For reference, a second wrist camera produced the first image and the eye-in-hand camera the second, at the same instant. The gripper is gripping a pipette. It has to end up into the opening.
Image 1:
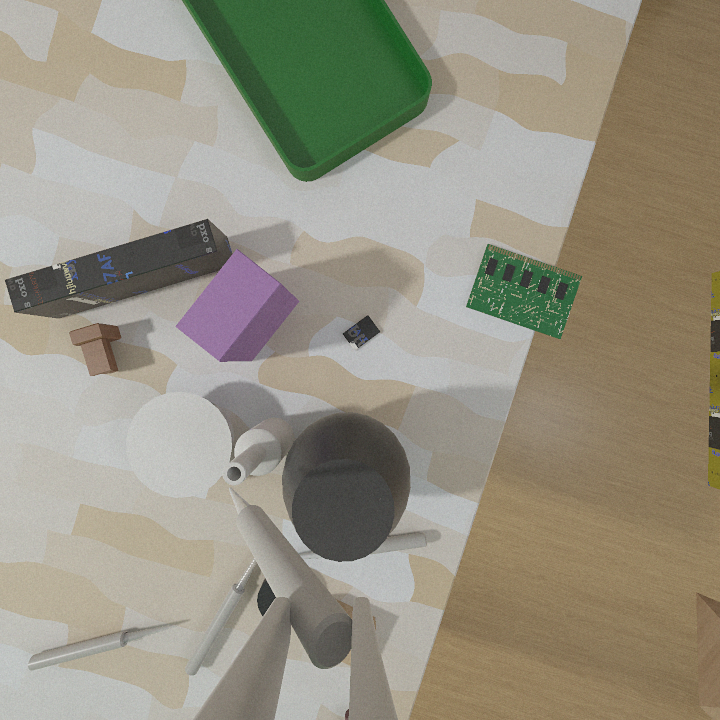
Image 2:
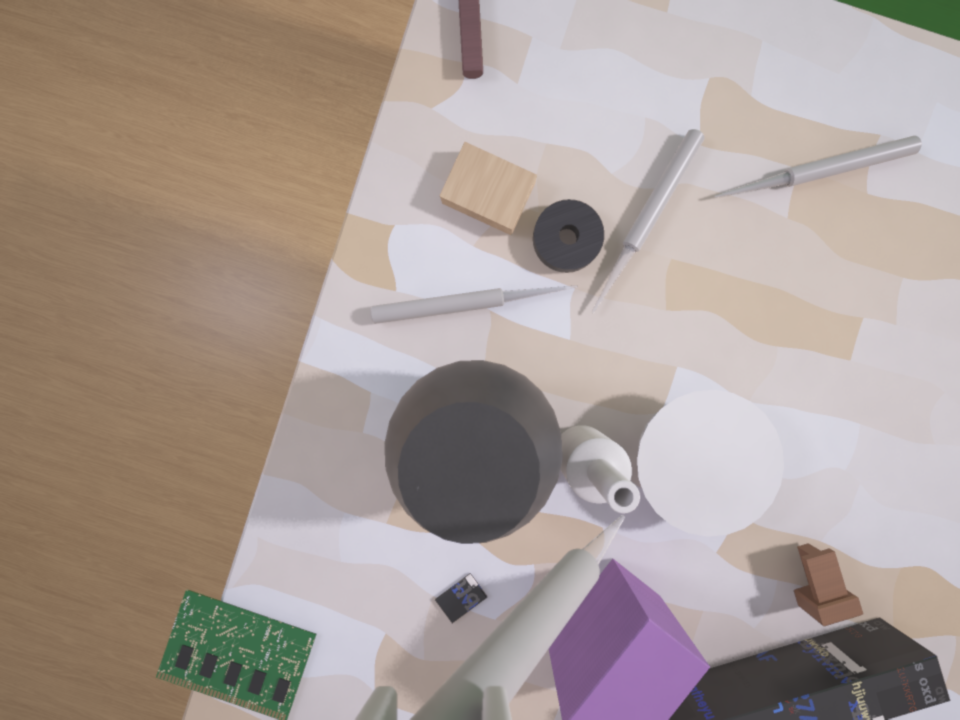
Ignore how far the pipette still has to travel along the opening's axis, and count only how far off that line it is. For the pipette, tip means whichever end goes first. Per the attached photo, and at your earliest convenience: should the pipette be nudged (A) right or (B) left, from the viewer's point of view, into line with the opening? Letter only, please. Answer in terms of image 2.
A

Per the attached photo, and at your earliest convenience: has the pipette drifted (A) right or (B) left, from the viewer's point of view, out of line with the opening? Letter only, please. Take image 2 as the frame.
B

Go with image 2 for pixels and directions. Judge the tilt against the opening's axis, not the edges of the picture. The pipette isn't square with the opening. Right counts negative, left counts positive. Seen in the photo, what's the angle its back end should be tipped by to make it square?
-29°

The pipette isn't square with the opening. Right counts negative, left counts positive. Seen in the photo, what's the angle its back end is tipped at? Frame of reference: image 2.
29°

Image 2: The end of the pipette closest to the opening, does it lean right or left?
It leans right.

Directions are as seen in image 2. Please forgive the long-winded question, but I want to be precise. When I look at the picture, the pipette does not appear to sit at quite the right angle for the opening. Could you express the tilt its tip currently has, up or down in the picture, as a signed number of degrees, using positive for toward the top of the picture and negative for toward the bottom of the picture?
+3°

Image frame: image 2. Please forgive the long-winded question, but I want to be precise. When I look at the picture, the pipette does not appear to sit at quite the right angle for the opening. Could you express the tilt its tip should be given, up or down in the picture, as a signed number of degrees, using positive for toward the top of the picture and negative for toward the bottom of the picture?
-3°

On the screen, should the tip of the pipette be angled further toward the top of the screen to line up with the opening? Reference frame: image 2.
No
